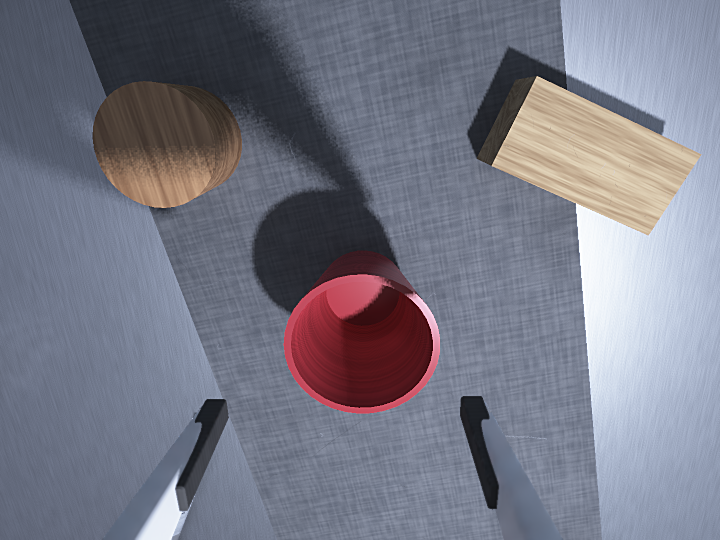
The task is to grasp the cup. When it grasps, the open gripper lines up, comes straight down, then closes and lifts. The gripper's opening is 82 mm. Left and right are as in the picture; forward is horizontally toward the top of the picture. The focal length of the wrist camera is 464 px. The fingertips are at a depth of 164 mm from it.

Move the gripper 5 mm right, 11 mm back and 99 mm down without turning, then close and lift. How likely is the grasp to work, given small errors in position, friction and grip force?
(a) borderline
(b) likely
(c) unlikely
b
